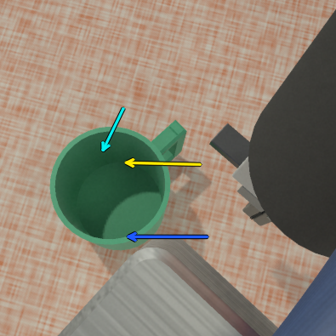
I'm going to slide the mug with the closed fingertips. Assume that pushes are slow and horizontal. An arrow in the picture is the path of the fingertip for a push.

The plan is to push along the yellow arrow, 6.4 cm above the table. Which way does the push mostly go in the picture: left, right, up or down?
left

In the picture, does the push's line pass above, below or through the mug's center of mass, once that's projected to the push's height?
Above it

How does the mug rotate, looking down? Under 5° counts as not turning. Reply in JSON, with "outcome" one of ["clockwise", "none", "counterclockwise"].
{"outcome": "counterclockwise"}
